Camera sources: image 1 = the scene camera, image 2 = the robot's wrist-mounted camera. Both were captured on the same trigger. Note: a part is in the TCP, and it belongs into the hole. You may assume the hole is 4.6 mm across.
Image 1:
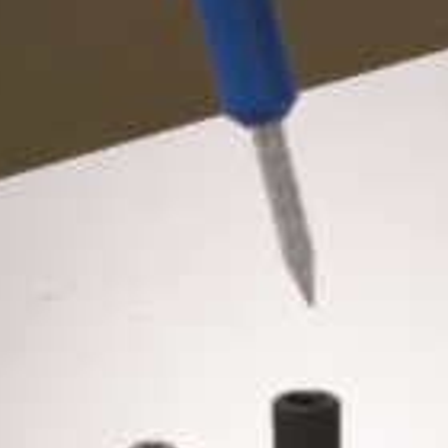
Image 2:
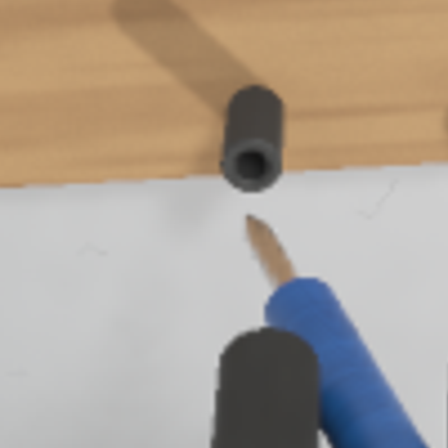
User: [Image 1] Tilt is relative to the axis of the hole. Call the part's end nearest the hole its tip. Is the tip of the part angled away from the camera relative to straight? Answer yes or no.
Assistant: no
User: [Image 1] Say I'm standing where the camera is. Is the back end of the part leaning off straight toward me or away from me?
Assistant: Away
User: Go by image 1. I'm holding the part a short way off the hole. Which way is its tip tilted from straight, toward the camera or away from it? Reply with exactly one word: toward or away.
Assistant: toward
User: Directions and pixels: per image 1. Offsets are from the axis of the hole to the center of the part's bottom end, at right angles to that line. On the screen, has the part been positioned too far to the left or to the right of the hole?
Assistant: It has been positioned too far to the right.
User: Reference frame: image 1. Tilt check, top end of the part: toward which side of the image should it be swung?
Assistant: Right
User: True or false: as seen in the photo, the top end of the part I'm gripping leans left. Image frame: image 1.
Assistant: True
